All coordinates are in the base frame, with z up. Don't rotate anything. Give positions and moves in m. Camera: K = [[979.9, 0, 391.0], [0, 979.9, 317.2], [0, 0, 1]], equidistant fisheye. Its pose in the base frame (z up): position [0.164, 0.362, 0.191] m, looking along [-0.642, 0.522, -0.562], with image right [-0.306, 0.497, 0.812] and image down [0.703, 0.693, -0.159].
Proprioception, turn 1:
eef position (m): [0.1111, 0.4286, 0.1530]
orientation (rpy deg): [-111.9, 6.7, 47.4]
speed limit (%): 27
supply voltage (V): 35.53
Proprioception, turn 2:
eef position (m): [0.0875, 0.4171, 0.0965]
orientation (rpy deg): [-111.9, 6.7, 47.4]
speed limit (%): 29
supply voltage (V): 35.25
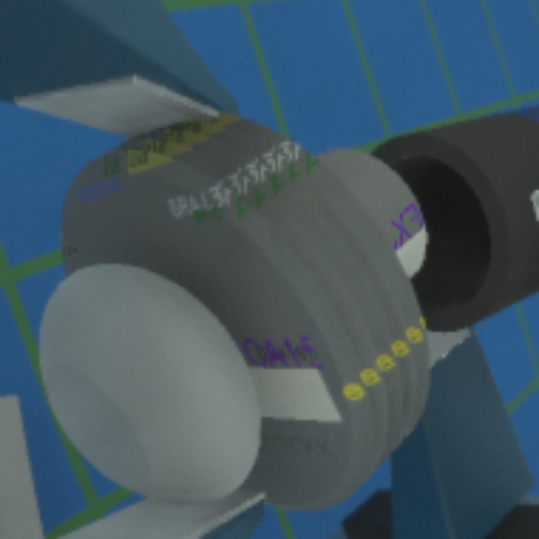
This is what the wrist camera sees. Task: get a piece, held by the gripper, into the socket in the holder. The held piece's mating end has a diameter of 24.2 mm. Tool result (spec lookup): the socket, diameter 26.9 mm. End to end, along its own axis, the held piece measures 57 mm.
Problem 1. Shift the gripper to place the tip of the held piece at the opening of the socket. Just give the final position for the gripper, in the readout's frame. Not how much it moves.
[0.0793, 0.4287, 0.0982]

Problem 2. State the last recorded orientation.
[-111.9, 6.7, 47.4]

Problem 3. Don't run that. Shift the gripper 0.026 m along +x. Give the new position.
[0.1135, 0.4171, 0.0965]
